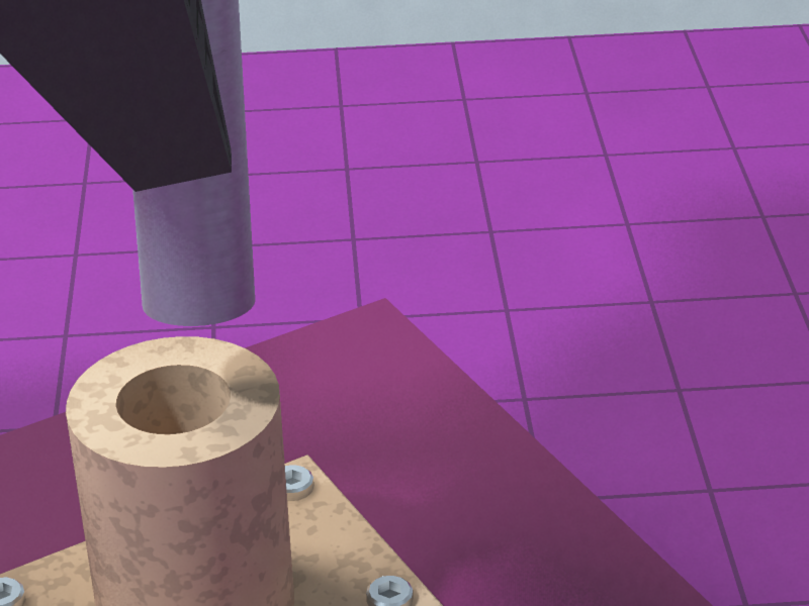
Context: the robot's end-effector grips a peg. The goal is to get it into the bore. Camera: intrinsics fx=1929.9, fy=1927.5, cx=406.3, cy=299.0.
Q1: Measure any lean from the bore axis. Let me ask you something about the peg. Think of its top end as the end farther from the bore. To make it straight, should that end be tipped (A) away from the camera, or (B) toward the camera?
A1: B

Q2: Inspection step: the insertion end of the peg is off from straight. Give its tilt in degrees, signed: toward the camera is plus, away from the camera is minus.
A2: 10°

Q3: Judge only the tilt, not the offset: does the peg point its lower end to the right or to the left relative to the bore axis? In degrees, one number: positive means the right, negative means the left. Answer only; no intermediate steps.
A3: -2

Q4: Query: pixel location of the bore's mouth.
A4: (173, 398)

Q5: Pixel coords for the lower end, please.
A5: (199, 302)

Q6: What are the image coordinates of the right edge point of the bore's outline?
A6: (230, 392)

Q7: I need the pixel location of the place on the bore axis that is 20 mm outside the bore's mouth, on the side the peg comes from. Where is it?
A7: (158, 262)

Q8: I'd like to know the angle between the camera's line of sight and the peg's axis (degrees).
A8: 66 deg

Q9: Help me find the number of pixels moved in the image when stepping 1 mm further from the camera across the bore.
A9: 5.0

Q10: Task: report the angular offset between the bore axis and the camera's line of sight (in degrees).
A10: 53 deg

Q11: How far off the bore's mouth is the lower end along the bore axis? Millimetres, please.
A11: 14.1 mm

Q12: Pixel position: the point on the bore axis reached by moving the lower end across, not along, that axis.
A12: (162, 304)

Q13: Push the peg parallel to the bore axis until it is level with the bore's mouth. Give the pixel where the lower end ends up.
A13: (208, 397)
